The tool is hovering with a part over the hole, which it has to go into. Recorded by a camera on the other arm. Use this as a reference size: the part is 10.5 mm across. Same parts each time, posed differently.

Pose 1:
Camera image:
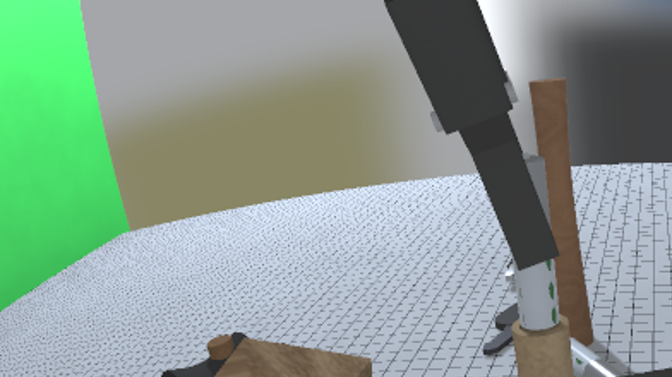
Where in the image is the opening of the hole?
(540, 324)

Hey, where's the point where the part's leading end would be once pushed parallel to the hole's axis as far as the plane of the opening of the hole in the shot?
(540, 324)

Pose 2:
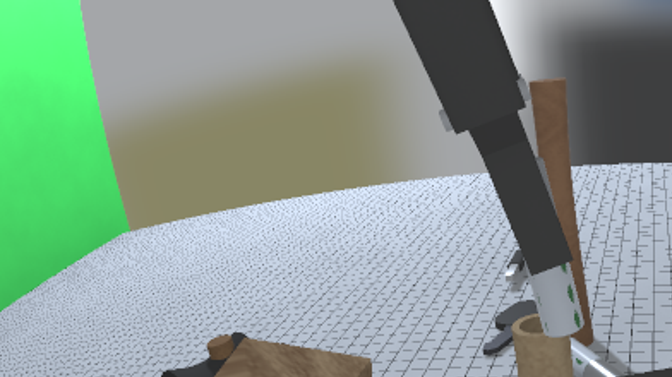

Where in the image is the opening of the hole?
(540, 324)

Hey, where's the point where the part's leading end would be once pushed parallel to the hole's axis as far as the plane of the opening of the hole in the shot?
(564, 333)

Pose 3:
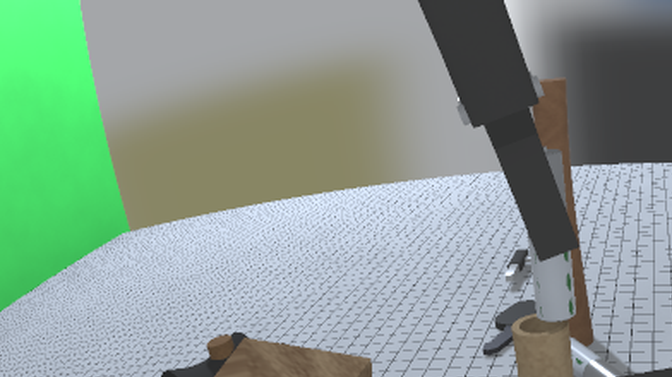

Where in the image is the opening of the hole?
(540, 324)

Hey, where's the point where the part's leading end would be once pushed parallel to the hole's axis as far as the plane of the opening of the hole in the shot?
(557, 318)

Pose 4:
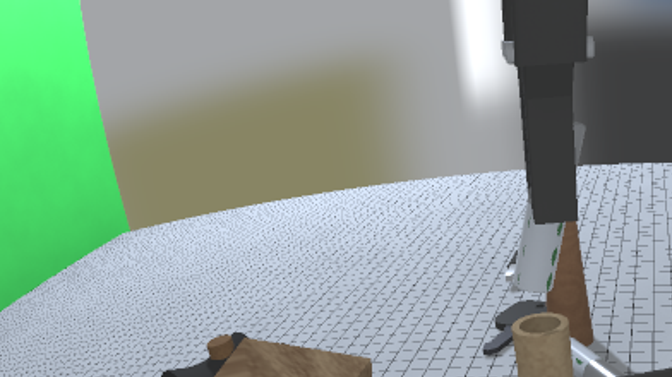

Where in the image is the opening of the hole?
(540, 324)

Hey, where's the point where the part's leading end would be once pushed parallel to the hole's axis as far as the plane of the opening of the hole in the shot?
(536, 321)

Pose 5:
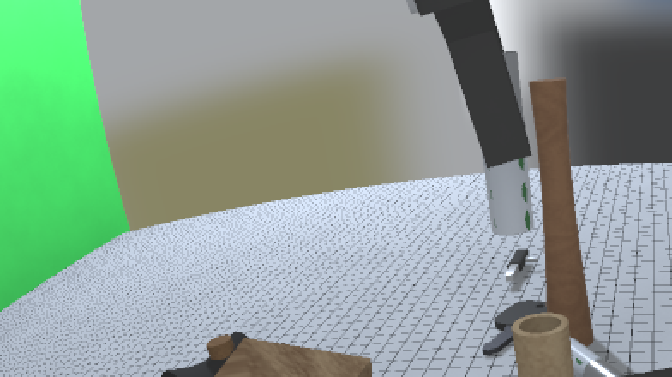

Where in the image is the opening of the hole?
(540, 324)

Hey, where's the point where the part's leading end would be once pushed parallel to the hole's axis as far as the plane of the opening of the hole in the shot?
(525, 328)
